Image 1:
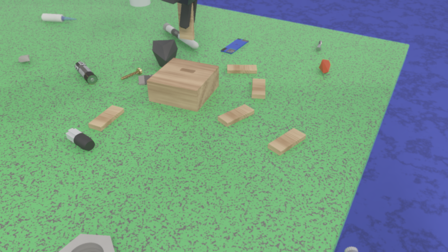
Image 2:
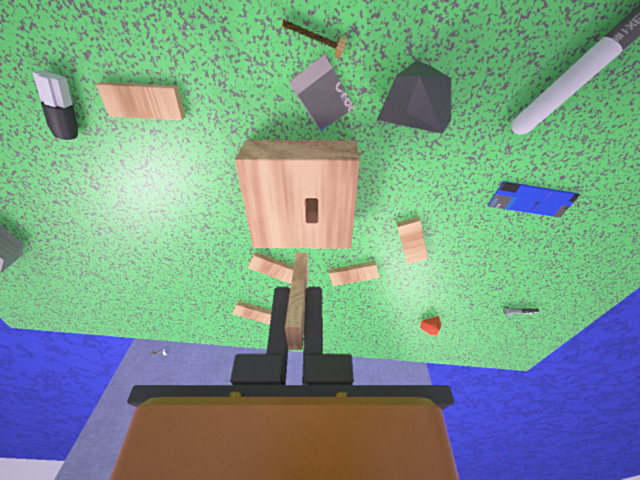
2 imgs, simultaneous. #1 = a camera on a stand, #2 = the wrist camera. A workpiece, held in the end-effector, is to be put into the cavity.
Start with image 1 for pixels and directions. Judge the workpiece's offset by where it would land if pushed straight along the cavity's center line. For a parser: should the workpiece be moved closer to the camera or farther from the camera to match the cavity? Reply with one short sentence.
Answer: It should be moved farther from the camera.
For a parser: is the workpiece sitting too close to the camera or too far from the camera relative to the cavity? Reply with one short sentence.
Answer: It is too close to the camera.
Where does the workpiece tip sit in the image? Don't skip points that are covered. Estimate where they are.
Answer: x=187, y=38
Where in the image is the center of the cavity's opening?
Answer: x=187, y=70
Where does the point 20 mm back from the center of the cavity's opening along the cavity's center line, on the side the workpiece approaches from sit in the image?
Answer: x=186, y=55
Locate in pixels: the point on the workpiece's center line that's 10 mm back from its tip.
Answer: x=186, y=30
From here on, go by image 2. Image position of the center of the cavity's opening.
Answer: x=311, y=211
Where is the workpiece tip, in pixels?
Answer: x=302, y=264
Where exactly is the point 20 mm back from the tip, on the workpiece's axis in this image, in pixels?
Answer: x=298, y=295
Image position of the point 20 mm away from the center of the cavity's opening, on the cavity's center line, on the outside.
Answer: x=310, y=230
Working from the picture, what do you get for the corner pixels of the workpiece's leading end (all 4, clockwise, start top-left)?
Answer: x=295, y=252, x=307, y=252, x=308, y=276, x=297, y=276
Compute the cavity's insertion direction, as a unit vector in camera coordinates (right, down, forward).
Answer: [0.01, -0.64, 0.76]
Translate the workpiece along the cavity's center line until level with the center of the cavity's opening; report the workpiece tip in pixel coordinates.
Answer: x=306, y=215
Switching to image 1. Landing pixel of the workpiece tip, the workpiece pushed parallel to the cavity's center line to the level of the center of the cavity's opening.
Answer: x=188, y=72
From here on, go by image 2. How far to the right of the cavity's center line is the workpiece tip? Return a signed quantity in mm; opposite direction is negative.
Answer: -3.1
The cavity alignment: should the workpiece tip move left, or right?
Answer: Right
